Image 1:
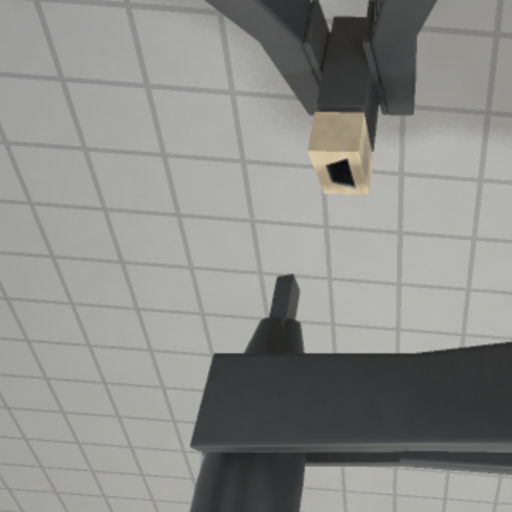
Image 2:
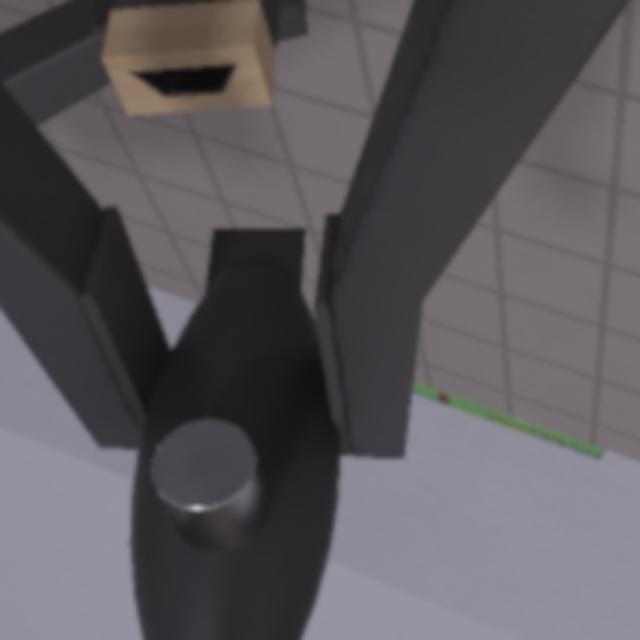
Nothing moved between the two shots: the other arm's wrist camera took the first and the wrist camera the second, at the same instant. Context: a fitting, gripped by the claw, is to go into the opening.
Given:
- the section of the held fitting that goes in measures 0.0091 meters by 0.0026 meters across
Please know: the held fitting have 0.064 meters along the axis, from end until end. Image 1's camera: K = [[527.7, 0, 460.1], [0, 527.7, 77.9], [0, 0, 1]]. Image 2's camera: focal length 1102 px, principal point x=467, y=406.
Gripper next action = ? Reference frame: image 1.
Roll the fitting 5.4° counterclockwise, as seen from its back end. Shift the fitting 5.1 mm right and 8.2 mm towards the camera. Then slide it straight in.
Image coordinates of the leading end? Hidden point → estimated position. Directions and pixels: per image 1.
x=288, y=281
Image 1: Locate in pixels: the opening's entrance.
x=340, y=174
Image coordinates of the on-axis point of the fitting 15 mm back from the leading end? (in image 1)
x=267, y=395
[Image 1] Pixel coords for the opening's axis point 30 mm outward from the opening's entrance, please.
x=307, y=391
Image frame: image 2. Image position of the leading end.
x=261, y=236
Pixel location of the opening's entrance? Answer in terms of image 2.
x=188, y=81
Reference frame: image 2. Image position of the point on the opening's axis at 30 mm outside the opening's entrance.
x=153, y=327
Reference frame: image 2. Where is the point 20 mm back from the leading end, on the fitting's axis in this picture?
x=244, y=410
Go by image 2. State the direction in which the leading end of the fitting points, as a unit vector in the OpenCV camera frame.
[-0.02, -0.86, 0.52]
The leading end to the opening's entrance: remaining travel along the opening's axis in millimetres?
14.8 mm
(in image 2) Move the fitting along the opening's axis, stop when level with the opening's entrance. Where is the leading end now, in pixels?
x=271, y=126
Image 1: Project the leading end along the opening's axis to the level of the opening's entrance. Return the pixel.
x=305, y=191
